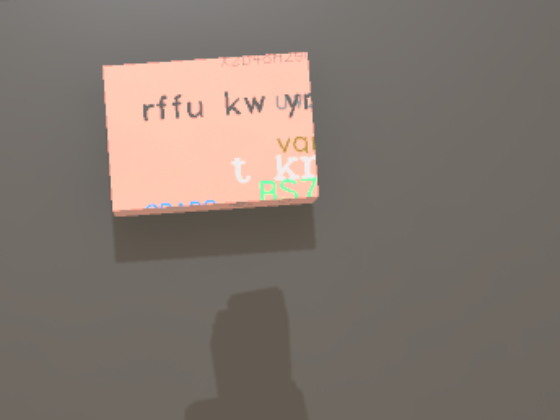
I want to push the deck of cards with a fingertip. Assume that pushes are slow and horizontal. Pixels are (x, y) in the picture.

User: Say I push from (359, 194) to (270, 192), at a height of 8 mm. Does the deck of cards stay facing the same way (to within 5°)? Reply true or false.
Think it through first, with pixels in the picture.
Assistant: In the picture, it goes mostly left.
The center of mass is at (209, 135).
The push's line passes below the center of mass.
Pushing left, below the center of mass, turns it clockwise.
Answer: false
